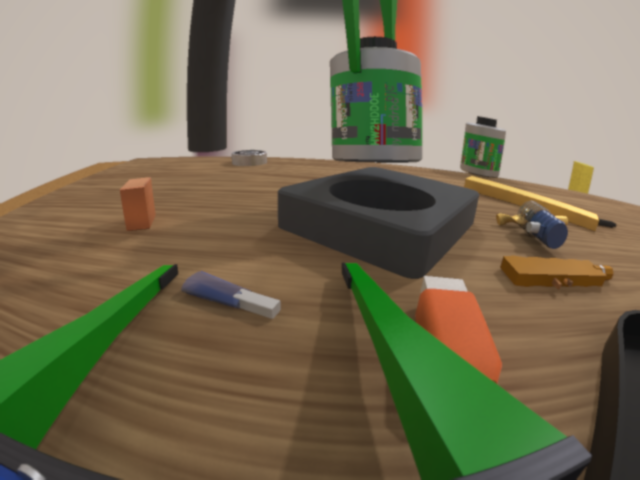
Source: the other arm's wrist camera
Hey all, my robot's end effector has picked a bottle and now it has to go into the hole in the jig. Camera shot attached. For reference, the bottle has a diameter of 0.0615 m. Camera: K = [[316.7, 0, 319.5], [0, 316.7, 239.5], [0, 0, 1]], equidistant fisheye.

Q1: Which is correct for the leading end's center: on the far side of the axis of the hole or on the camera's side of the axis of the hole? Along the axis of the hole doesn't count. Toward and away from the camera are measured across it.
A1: far side

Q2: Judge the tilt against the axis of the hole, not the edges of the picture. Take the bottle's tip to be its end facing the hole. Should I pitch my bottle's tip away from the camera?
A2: Yes.

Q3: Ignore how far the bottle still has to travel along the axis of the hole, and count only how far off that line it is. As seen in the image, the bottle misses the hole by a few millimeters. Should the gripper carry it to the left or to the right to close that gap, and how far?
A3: To the right, 5.6 mm

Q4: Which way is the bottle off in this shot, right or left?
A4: It's off to the left.

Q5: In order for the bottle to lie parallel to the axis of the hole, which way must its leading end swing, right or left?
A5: left
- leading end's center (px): (377,160)
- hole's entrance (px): (382,192)
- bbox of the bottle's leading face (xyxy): [335, 158, 419, 162]
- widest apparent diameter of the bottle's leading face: 84 px
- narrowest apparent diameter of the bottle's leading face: 4 px
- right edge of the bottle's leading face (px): (418,161)
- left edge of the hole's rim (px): (329,187)
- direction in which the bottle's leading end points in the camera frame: [0.02, 0.95, 0.30]
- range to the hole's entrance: 19.3 cm
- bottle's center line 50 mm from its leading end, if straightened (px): (382,87)
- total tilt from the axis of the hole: 8 deg
